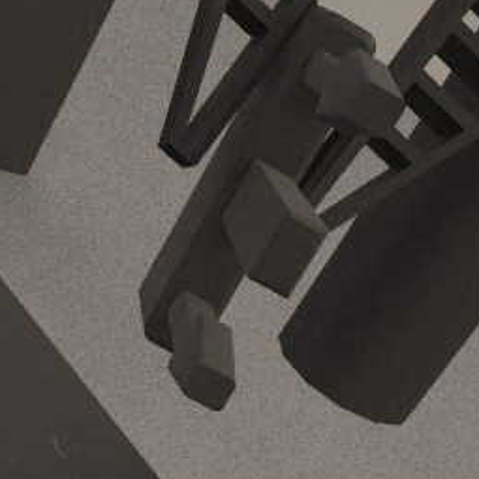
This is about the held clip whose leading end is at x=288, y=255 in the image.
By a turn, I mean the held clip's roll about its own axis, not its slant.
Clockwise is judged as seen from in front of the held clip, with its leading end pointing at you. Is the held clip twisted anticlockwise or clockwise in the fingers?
anticlockwise

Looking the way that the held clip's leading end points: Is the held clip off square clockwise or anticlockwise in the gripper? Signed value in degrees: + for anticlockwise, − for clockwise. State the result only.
-12

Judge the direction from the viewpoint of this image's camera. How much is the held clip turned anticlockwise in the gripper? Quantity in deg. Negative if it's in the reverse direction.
12

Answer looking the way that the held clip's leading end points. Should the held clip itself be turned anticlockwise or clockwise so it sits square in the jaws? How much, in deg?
anticlockwise, 12 degrees
